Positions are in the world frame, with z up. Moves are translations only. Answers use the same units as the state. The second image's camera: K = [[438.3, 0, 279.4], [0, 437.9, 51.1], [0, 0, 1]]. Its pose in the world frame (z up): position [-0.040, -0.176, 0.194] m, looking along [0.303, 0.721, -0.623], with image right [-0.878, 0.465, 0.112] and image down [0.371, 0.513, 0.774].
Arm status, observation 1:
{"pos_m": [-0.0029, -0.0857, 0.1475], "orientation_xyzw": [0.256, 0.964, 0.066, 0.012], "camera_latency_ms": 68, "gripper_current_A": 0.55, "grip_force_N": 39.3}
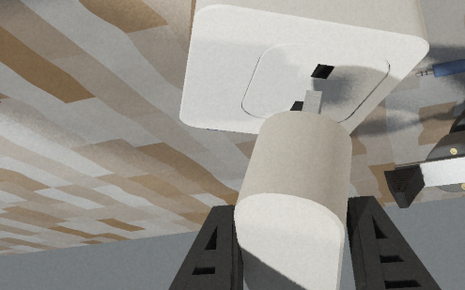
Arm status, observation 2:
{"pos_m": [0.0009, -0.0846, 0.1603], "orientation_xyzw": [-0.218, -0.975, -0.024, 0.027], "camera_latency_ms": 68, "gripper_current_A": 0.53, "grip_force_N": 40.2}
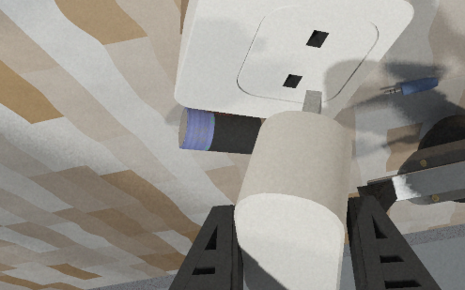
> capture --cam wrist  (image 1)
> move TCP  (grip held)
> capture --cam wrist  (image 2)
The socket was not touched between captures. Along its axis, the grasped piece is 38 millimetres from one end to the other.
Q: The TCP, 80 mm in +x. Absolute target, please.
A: [0.0809, -0.0846, 0.1603]
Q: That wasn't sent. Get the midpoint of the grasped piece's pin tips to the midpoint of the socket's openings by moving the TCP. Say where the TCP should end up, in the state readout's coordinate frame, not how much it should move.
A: [0.0012, -0.0815, 0.1349]
